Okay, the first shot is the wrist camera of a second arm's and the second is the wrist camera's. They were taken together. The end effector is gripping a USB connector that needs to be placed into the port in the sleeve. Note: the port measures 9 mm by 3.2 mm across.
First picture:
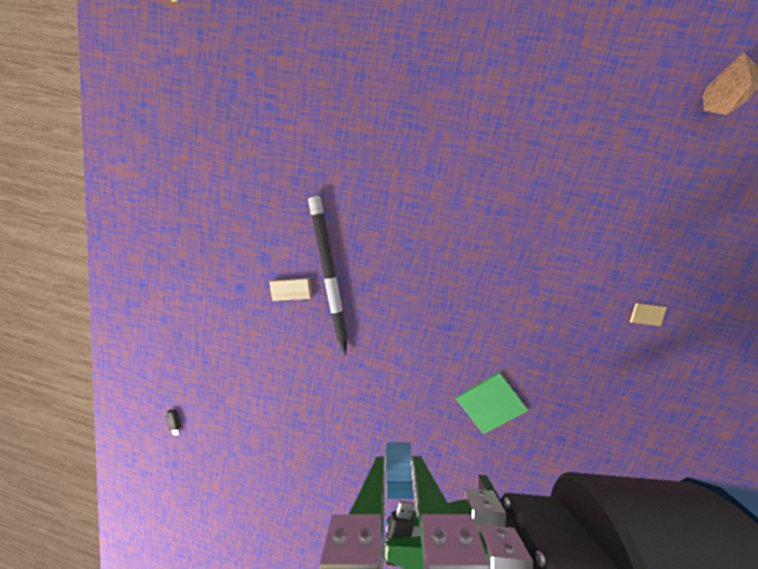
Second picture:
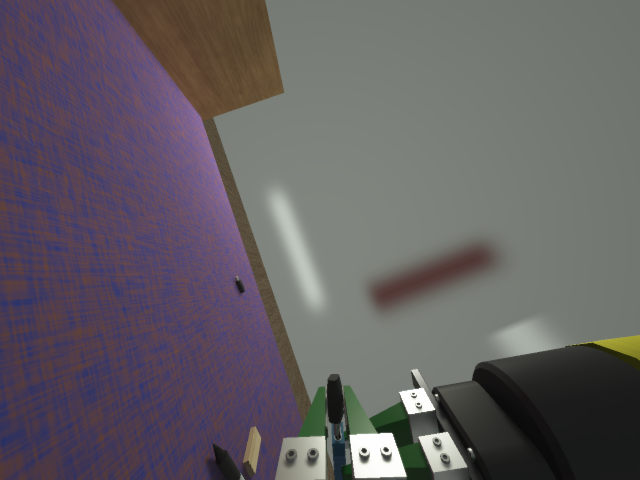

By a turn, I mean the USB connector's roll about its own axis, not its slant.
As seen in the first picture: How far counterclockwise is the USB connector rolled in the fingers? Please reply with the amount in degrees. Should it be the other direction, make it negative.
15.4

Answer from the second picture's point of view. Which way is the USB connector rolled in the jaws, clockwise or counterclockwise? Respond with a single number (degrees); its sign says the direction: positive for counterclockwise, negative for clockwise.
-15.4

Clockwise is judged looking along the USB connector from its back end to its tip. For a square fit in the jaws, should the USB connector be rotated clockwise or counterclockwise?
counterclockwise

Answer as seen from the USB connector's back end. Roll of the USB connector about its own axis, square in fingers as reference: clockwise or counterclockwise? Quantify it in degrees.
15.4° clockwise
